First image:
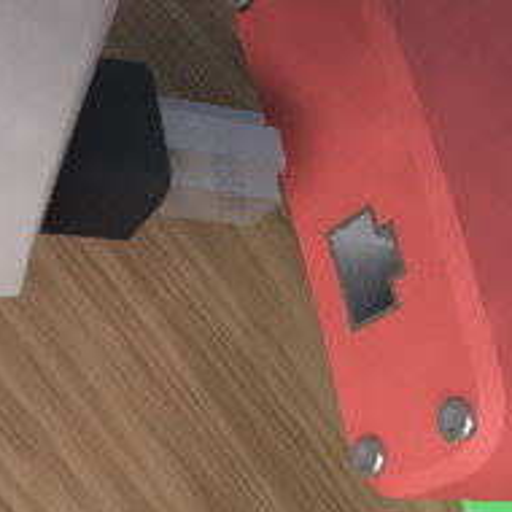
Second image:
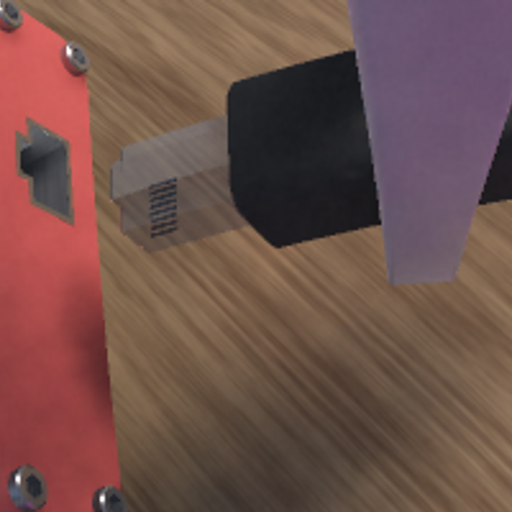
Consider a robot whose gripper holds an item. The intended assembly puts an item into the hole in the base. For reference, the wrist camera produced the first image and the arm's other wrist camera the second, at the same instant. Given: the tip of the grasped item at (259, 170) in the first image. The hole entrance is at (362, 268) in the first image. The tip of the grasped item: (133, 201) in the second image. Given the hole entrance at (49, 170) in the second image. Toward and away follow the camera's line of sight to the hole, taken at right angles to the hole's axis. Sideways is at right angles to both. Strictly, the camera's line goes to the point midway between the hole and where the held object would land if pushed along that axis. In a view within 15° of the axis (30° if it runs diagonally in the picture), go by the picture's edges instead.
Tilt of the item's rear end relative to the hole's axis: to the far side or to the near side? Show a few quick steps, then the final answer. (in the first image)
Tip at (259, 170)
20 mm back along its center line: (94, 146)
If it were straight, that would be at (107, 145)
The difference has a component of 14.7 px to the far side
At about 4.94 px/mm, that's 14.7 / 4.94 = 3.0 mm
Its rear end leans asin(3.0 / 20) = 9° that way, so its tip points to the near side
So: Far side

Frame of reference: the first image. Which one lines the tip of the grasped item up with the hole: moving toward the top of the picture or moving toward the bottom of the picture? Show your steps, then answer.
Tip at (259, 170), hole at (362, 268)
Gap along the axis ≈ 12.4 mm
Pushed straight in, it lands at (341, 187)
Its miss has a component of 75.7 px toward the top of the picture
Scale that way ≈ 8.21 px/mm
Offset = 75.7 / 8.21 = 9.2 mm
So: Down

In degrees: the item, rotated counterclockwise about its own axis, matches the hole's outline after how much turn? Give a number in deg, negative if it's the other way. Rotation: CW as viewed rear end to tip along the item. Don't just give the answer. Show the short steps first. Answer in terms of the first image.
Across its tip, its midline runs from (251, 128) to (268, 214)
Matched to the hole, that would run from (250, 129) to (268, 214)
So it's rolled about 1° clockwise
So: +1

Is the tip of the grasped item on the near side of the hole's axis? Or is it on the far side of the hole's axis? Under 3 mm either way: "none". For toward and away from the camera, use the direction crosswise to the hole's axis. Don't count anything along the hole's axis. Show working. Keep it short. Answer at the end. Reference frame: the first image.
The first image: tip at (259, 170), hole at (362, 268)
The second image: tip at (133, 201), hole at (49, 170)
Let g be the gap along the axis, d the offset away from the first image's camera, and s the offset downward in the first image
s ≈ -9.2 mm
In the first image it looks 12.6 mm out along the axis: 0.73 g + 0.69 d + 0.03 s = 12.6
In the second image it looks 8.0 mm across the axis (down is positive): 0.96 d - 0.28 s = 8.0
Solving: g = 12.3 mm, d = 5.6 mm
So: Far side
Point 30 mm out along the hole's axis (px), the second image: (253, 69)
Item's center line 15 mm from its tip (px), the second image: (251, 166)
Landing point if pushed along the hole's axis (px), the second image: (52, 241)

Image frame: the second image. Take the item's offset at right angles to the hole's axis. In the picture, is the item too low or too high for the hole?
It's too low in the picture.

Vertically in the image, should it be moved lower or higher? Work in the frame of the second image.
Higher

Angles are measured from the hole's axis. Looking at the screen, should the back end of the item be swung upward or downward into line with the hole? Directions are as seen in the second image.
upward

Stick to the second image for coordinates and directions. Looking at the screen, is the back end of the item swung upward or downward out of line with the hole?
downward
